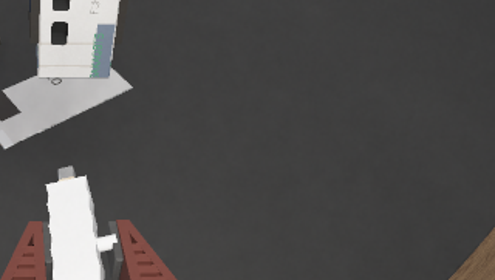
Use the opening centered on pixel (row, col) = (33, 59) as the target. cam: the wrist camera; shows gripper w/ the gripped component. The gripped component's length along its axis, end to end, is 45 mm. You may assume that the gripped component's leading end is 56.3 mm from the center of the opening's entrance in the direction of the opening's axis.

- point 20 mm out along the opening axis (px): (63, 69)
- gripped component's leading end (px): (68, 178)
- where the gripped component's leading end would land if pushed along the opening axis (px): (56, 59)

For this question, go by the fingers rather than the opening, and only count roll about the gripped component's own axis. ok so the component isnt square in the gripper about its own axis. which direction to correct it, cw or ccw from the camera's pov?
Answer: cw

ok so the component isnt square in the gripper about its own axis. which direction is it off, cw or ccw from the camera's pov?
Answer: ccw

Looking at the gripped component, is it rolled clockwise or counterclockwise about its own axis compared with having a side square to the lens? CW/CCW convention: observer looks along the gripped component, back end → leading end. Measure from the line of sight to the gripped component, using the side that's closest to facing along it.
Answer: counterclockwise

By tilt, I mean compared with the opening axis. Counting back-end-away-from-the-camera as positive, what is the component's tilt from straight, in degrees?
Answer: -10 degrees
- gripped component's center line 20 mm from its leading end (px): (74, 225)

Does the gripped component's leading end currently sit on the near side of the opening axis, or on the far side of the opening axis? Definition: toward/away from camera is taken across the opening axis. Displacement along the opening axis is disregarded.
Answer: far side

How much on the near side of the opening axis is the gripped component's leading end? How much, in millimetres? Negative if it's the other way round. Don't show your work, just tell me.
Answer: -12

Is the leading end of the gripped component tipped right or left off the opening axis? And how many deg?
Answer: 1° left
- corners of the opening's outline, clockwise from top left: (51, 21), (68, 21), (67, 45), (50, 45)
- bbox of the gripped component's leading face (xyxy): [57, 165, 78, 190]

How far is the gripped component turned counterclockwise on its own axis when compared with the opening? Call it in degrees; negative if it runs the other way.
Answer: 16

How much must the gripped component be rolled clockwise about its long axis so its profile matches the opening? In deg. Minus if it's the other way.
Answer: 16
